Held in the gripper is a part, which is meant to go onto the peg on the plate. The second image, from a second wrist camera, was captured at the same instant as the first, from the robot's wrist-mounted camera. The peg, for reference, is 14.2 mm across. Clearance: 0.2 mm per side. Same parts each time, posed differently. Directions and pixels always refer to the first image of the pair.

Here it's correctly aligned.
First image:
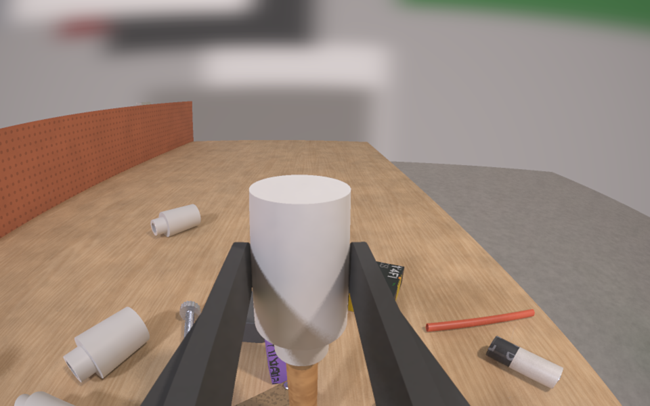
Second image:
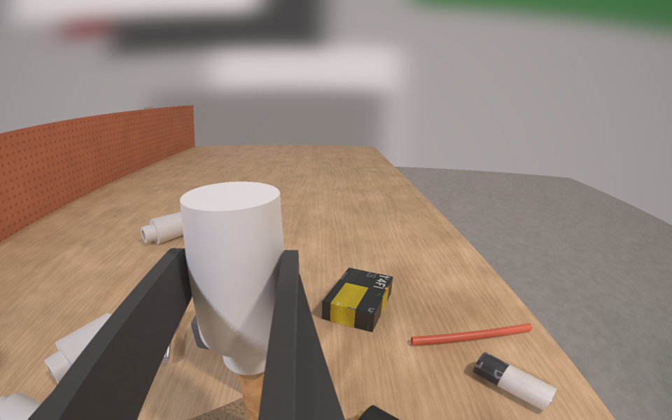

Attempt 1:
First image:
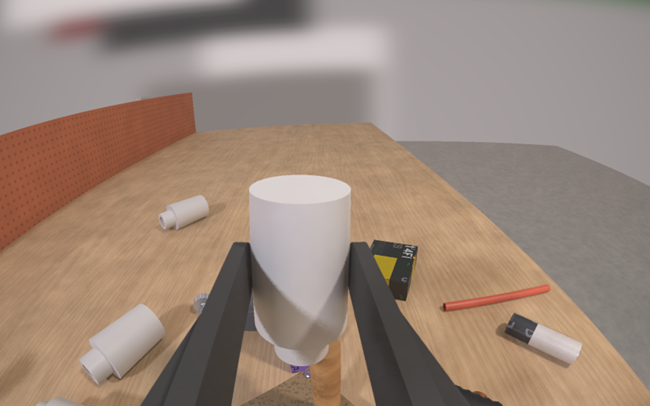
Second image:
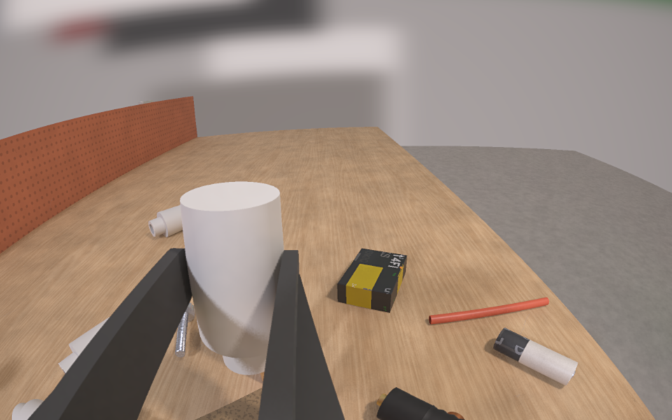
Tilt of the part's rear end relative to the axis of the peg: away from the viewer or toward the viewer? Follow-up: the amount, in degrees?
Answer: 2.8 degrees away
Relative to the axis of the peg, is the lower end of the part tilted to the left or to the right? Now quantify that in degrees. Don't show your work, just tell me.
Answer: 3.5 degrees left

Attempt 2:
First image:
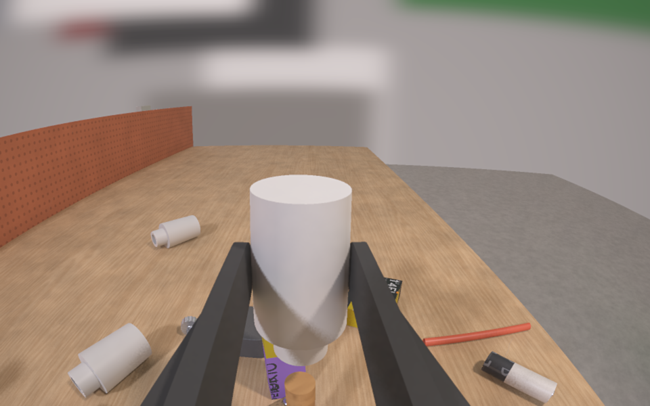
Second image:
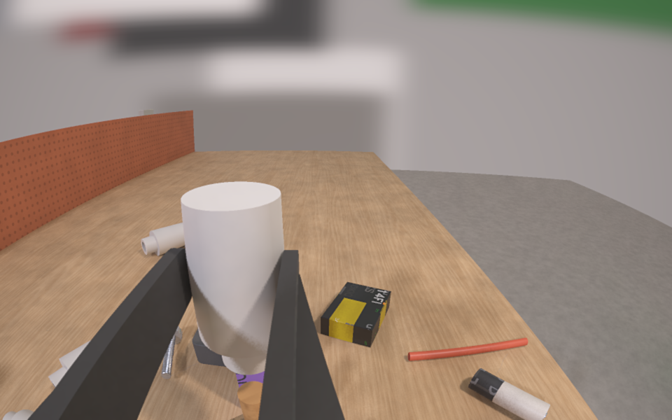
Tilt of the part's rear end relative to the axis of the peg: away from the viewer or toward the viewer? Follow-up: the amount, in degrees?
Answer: 0.5 degrees toward
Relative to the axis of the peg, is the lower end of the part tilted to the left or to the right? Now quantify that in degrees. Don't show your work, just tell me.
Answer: 0.6 degrees left
